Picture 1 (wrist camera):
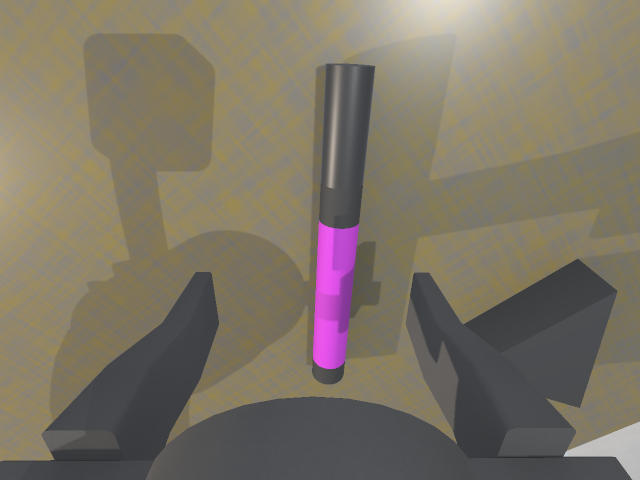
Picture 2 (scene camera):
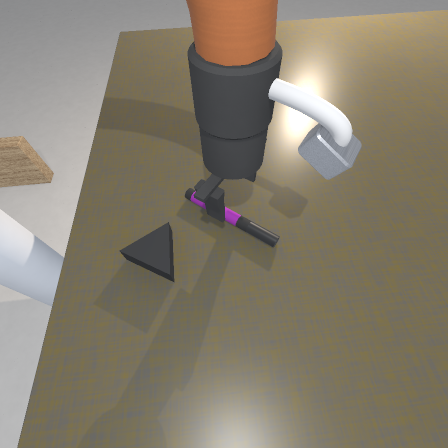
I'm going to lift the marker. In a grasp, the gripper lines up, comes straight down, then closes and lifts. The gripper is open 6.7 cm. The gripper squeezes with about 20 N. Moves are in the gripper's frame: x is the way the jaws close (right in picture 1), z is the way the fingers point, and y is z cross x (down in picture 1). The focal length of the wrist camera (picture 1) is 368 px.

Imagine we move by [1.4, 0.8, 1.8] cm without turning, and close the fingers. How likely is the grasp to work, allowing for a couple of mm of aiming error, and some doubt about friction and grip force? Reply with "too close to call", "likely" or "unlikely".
unlikely
